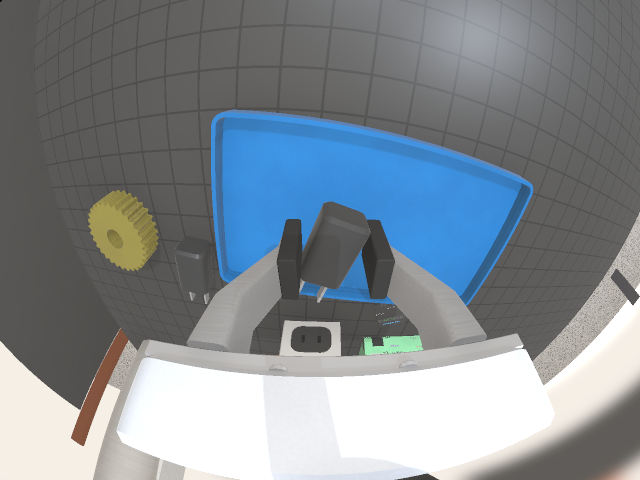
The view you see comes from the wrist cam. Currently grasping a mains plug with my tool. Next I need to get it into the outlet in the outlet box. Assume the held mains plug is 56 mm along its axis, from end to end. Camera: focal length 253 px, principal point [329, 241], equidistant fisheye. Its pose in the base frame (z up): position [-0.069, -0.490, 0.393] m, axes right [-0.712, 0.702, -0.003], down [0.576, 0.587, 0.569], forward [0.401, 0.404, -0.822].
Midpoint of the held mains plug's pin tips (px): [307, 296]
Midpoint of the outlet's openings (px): [311, 338]
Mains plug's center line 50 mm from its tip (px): [343, 224]
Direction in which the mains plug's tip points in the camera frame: [-0.38, 0.78, 0.50]
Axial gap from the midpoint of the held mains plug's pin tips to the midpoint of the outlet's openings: 62.8 mm
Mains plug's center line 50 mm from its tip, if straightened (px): [303, 219]
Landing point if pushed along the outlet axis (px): [310, 351]

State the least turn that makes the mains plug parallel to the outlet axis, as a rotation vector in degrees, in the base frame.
[-1, 1, 21]

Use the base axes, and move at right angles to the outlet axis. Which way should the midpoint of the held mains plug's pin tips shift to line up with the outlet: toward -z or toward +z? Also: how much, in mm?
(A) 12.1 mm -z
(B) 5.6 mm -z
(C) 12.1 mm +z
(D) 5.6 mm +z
A

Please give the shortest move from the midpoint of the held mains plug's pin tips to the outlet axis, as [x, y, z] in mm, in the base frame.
[0.3, -0.3, -12.1]

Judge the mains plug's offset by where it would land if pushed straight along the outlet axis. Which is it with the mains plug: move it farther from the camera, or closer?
Move it farther from the camera, 12.1 mm.

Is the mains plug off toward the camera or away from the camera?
toward the camera

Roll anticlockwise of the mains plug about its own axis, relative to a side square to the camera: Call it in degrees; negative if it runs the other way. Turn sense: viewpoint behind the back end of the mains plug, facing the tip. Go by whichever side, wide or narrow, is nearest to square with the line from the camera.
+17

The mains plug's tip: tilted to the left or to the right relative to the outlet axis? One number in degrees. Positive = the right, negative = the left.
-21

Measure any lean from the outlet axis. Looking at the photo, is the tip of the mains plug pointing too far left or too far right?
It's pointing too far left.
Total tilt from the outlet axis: 21°
